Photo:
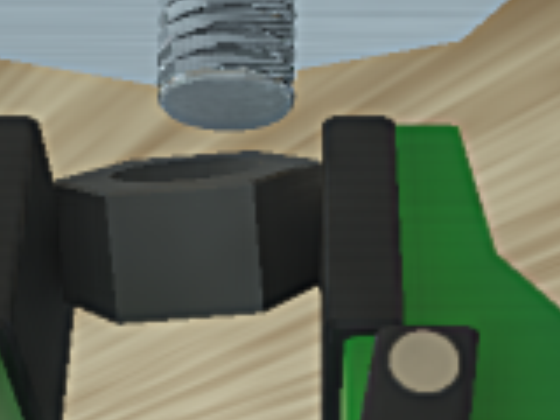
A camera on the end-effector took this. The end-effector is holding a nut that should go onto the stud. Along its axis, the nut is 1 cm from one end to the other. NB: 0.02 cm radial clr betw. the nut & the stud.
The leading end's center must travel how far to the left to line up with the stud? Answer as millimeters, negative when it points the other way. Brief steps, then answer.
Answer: Leading end at [186, 169], stud at [226, 105]
Gap along the axis ≈ 6.5 mm
Pushed straight on, it lands at [188, 96]
Its miss has a component of 38.1 px to the left
Scale that way ≈ 11.95 px/mm
Offset = 38.1 / 11.95 = 3.2 mm
=> -3.2

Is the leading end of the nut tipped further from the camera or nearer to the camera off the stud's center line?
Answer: Nearer

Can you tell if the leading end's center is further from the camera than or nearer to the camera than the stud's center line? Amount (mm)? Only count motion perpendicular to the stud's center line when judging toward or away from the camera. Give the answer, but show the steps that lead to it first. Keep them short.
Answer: Leading end at [186, 169], stud at [226, 105]
Gap along the axis ≈ 6.5 mm
Pushed straight on, it lands at [188, 96]
Its miss has a component of 8.0 px nearer to the camera
Scale that way ≈ 4.94 px/mm
Offset = 8.0 / 4.94 = 1.6 mm
=> Nearer, 1.6 mm

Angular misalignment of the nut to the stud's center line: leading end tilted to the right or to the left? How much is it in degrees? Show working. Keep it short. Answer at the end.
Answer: Leading end at [186, 169]
10 mm back along its center line: [196, 288]
If it were straight, that would be at [182, 286]
The difference has a component of 13.7 px to the right
At about 12.38 px/mm, that's 13.7 / 12.38 = 1.1 mm
Its back end leans asin(1.1 / 10) = 6° that way, so its leading end points to the left
=> Left, 6 deg
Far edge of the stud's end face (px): [224, 132]
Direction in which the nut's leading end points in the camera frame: [-0.07, -0.98, -0.16]
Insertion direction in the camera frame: [0.00, -0.94, 0.35]
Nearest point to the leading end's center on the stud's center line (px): [224, 177]
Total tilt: 30 deg
